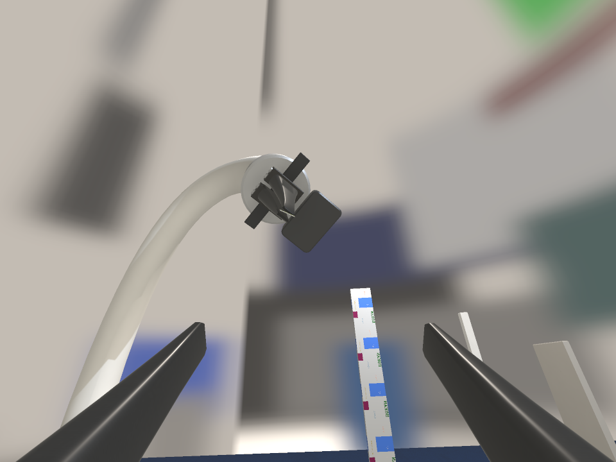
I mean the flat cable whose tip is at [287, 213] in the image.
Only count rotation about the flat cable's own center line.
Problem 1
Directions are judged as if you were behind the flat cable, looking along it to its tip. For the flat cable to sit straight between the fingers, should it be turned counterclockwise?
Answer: yes
